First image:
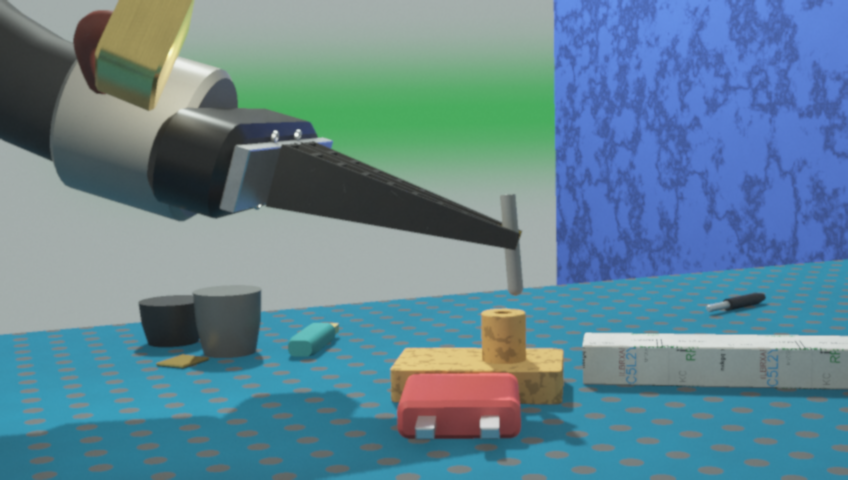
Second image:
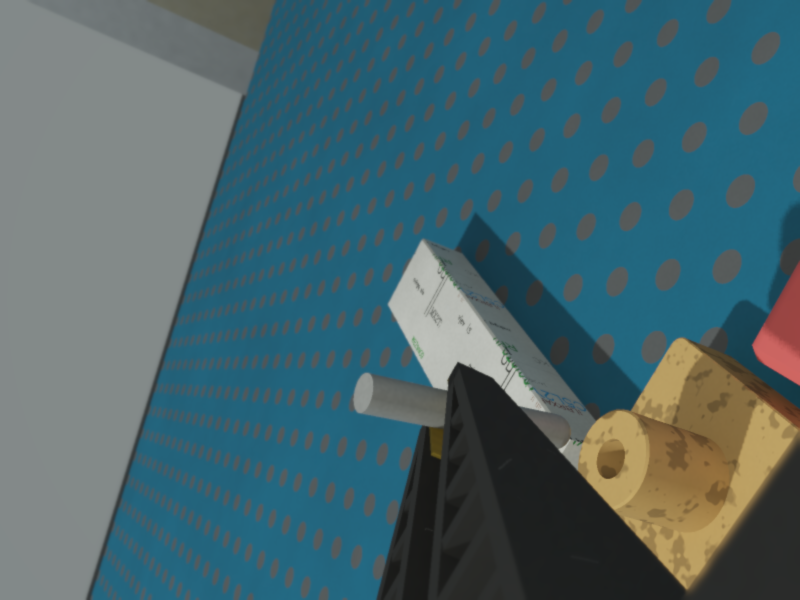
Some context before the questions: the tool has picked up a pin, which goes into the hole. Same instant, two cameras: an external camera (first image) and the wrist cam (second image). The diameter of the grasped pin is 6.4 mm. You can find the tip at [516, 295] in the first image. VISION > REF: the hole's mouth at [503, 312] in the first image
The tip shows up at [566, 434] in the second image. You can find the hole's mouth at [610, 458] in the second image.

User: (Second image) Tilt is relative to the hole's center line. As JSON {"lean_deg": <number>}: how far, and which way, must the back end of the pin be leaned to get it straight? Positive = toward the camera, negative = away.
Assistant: {"lean_deg": -3}

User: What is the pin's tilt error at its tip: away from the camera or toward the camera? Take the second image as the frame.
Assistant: The tip is off by 3° away from the camera.

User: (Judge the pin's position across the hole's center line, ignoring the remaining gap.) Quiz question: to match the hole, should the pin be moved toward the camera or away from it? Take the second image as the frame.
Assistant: Toward it

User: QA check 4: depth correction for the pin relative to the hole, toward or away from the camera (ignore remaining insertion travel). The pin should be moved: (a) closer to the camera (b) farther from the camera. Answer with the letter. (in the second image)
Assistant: a

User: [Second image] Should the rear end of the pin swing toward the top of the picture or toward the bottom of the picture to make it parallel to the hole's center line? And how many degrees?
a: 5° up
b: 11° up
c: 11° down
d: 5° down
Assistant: a

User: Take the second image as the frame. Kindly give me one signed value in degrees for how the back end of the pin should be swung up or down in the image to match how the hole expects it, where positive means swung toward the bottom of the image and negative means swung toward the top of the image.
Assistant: -5°
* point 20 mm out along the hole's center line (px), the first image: [502, 264]
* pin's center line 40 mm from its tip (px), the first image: [508, 198]
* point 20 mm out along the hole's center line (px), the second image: [520, 430]
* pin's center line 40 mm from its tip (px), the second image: [371, 394]
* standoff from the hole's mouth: 6.9 mm
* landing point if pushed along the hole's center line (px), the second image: [595, 443]
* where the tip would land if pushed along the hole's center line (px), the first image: [516, 312]

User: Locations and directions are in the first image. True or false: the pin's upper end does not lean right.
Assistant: true

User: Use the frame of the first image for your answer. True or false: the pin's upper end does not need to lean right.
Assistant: false

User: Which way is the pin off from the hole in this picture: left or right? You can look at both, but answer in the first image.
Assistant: right
